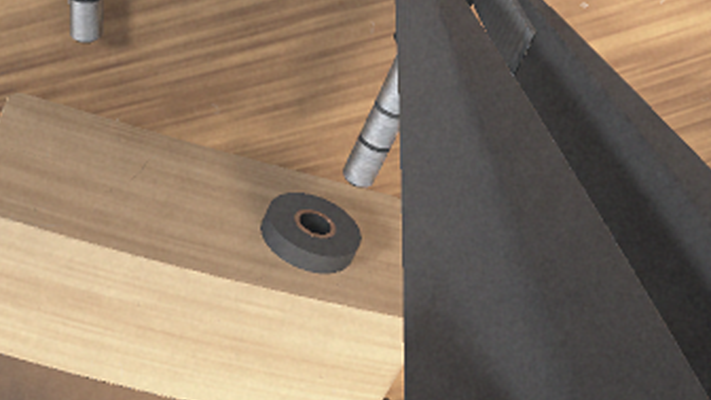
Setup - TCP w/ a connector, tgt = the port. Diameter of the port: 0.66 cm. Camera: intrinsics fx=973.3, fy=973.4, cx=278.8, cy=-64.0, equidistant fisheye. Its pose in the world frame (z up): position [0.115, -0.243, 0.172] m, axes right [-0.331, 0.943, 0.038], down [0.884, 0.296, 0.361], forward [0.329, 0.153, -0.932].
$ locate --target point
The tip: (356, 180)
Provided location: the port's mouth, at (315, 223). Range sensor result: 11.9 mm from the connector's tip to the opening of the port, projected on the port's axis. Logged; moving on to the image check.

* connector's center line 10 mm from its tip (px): (376, 138)
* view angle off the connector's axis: 59°
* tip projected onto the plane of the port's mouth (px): (333, 227)
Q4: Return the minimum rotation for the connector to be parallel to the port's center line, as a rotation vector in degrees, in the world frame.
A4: [0, 0, 0]
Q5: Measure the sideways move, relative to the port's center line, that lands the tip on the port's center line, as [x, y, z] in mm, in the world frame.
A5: [0.0, -3.8, 0.2]
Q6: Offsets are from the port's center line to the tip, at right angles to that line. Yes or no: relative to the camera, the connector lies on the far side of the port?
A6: Yes
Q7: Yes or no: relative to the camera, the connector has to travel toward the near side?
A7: Yes
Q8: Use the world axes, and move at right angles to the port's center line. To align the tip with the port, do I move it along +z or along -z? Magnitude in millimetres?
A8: 0 mm
